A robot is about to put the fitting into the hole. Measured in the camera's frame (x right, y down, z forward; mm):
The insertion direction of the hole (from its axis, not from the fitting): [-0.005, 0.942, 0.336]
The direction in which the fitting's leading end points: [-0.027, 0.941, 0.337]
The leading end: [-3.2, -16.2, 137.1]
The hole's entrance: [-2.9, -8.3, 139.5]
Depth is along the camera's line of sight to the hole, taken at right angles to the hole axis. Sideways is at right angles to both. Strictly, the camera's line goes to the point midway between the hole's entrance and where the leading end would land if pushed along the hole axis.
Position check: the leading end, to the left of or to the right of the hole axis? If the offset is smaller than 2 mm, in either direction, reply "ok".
ok
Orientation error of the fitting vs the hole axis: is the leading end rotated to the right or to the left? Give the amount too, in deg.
1° left
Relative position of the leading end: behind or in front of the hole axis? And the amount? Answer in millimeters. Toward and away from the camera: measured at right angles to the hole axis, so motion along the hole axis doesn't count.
0.4 mm behind
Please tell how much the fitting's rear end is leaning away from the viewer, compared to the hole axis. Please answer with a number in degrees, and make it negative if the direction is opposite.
0
